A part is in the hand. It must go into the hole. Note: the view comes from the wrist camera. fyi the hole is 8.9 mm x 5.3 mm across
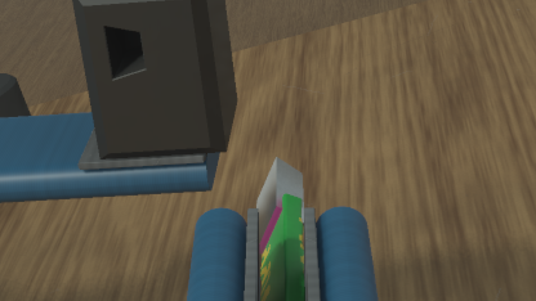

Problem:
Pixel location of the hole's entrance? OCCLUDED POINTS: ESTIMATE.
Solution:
(125, 52)
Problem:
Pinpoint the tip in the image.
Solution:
(281, 182)
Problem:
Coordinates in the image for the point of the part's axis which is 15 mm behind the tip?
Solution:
(281, 237)
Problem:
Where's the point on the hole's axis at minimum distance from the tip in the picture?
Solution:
(109, 86)
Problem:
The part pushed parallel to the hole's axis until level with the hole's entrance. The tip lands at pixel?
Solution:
(285, 143)
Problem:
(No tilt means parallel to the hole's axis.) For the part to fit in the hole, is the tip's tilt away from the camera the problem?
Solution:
Yes
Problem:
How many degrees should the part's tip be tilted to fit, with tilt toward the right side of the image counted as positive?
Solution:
3.5°
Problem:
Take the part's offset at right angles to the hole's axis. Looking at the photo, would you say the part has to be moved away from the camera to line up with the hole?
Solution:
No
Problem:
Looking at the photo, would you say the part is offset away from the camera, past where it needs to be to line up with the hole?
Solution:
Yes
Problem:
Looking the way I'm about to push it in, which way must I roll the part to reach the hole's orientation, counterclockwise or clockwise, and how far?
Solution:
Counterclockwise, 27.0°.
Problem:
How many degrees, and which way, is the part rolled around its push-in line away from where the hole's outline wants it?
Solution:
27.0° clockwise.
